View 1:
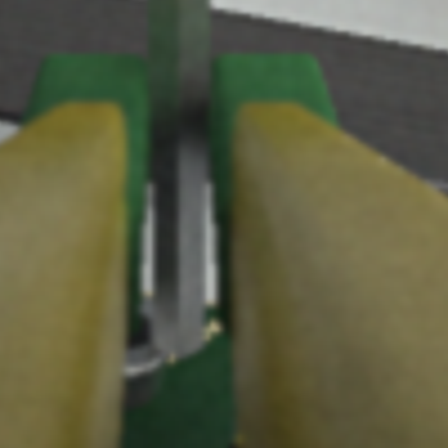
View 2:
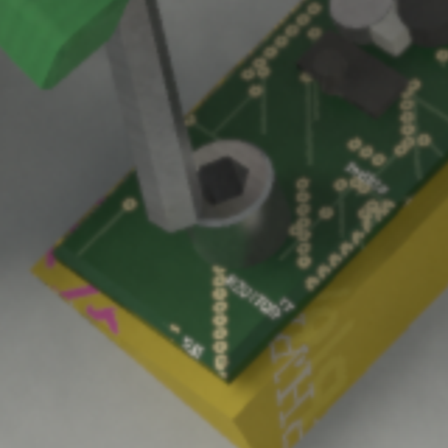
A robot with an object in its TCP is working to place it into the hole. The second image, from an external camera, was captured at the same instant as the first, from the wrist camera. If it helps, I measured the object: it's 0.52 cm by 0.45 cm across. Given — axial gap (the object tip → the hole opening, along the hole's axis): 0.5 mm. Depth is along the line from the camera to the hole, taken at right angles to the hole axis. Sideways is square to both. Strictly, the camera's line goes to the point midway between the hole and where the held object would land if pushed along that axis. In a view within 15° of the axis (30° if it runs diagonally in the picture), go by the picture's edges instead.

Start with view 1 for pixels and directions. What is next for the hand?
Swing the object's back end 9 degrees right, pivoting on its leading end. Twist it 4 degrees clockwise, as seen from its back end. Shift the object 5.1 mm left. Then push it straight in.
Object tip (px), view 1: (179, 337)
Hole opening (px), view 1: (123, 327)
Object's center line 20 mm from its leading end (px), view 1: (179, 200)
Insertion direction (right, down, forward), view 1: [-0.16, 0.71, 0.68]
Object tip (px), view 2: (177, 213)
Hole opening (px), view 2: (220, 180)
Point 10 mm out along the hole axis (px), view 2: (190, 113)
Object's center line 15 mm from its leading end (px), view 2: (148, 94)
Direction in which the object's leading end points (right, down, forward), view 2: [0.08, 0.54, 0.83]
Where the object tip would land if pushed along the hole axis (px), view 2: (178, 216)
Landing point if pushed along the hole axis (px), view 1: (178, 340)
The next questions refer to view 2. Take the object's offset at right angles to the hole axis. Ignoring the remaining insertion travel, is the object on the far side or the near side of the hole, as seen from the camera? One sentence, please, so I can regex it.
It is on the near side.
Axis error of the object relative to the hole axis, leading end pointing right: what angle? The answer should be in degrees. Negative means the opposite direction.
-8
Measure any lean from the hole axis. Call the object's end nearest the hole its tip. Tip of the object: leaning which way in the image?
Left
